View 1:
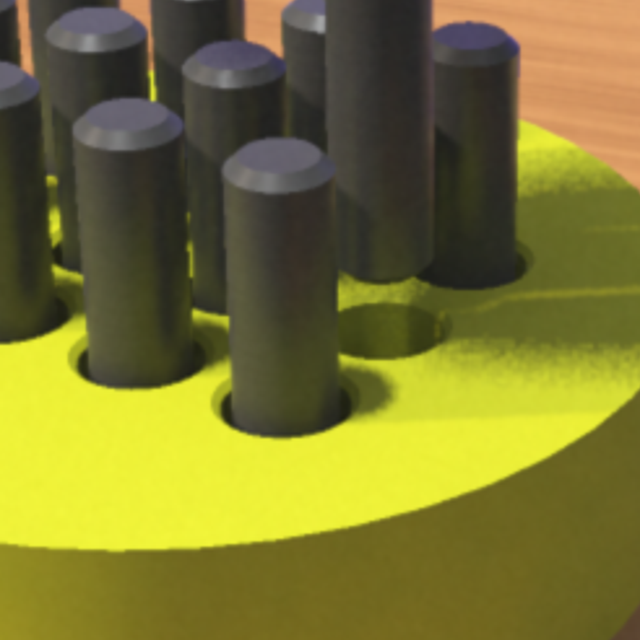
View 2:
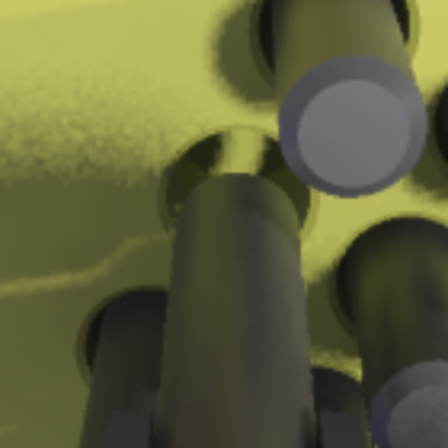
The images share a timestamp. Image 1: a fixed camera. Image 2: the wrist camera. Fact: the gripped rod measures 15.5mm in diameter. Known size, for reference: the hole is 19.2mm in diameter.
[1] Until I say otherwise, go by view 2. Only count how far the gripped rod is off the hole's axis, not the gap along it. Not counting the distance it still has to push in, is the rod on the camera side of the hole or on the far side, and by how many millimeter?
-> On the camera side, 1 mm.
